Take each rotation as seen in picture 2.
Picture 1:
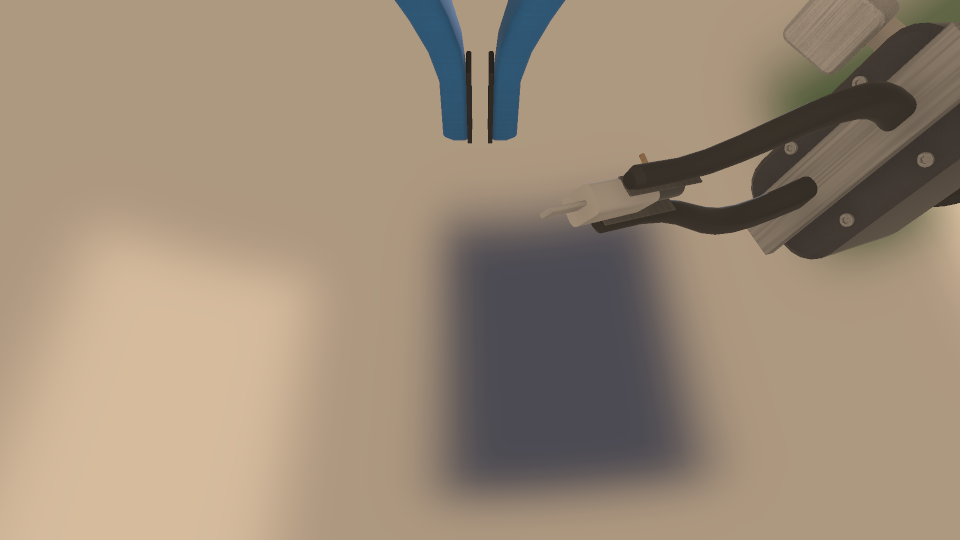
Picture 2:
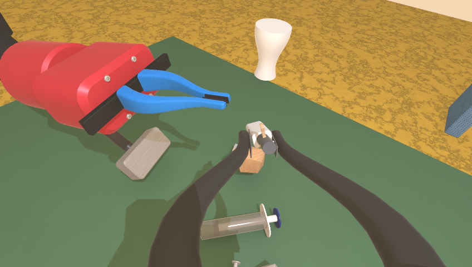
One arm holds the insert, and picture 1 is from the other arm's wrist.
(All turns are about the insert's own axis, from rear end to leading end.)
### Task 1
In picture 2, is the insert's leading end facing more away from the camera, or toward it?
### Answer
away

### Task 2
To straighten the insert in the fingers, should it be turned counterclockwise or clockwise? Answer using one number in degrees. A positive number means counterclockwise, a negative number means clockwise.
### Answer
-14
